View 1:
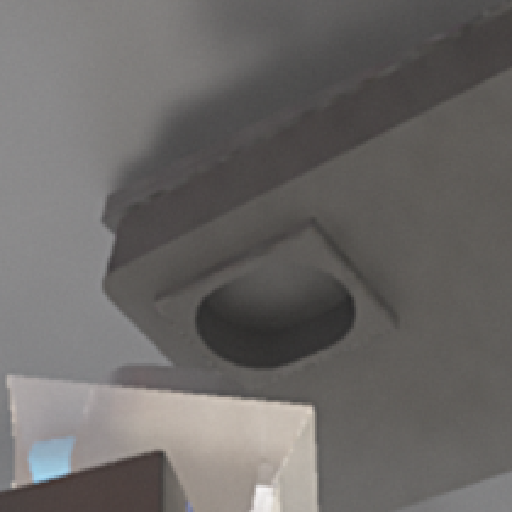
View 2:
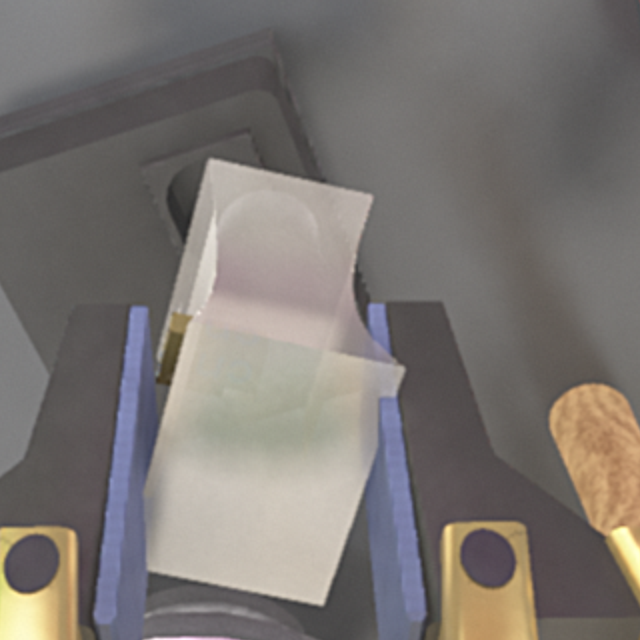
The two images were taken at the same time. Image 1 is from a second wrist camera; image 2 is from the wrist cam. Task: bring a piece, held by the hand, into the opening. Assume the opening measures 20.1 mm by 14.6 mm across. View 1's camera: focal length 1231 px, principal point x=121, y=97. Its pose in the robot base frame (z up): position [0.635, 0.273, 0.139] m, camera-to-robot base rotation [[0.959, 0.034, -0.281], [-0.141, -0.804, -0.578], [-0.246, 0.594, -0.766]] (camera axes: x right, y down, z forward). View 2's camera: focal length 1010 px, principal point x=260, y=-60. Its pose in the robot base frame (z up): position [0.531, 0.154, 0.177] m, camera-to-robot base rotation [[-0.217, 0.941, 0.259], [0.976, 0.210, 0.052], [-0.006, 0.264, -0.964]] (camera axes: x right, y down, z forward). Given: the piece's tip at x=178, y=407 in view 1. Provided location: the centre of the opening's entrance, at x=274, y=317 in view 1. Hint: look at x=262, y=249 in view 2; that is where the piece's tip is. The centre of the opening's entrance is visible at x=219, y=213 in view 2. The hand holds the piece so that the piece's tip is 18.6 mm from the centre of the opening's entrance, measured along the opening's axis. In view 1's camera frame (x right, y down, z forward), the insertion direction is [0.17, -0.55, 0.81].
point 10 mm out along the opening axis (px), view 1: x=267, y=379
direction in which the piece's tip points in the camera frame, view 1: [0.22, -0.59, 0.77]
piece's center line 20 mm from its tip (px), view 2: x=261, y=348
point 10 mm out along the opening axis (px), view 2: x=219, y=254
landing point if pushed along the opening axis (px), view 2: x=258, y=171
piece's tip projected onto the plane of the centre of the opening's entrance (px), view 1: x=199, y=289
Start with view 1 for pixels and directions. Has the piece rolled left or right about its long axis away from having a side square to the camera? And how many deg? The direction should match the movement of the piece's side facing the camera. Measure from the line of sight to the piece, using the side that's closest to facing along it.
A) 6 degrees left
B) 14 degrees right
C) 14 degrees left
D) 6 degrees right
C
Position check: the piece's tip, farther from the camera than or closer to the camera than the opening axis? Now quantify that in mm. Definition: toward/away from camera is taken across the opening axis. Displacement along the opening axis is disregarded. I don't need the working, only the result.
3 mm closer
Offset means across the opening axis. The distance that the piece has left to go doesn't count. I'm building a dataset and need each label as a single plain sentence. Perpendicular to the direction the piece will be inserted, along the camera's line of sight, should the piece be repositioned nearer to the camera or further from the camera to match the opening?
It should be repositioned further from the camera.
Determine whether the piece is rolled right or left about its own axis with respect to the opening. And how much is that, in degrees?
33 degrees right
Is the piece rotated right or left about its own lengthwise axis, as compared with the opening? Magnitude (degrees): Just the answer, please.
33 degrees right
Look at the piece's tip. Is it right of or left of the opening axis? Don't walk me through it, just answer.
left
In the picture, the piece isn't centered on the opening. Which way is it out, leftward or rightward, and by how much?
Leftward, 9 mm
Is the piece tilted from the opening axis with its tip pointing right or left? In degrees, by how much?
3 degrees right
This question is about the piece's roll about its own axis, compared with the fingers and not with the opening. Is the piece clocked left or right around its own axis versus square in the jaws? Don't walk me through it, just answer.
right
